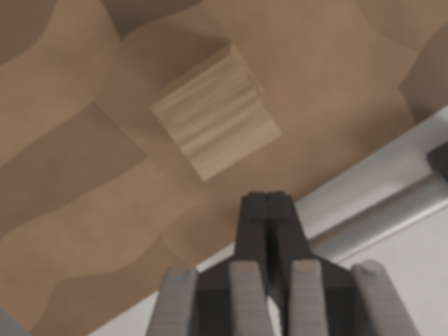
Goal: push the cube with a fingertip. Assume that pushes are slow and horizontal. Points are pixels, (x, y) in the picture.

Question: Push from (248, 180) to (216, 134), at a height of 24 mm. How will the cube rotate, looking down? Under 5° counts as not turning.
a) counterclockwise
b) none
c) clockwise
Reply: c
